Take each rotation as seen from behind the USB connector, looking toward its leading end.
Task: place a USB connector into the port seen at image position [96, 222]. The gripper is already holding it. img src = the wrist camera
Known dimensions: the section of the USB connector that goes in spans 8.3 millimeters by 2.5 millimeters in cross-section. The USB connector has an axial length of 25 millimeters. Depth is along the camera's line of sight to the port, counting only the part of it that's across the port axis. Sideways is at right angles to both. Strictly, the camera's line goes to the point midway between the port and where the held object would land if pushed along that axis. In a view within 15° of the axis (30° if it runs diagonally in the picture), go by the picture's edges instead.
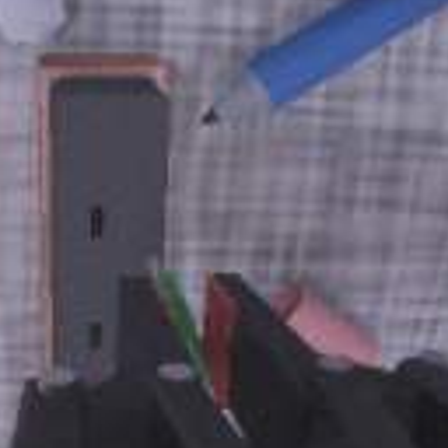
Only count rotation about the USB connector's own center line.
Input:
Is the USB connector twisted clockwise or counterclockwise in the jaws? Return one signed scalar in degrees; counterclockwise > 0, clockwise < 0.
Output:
28
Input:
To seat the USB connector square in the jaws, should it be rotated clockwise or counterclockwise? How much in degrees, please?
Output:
clockwise, 28 degrees
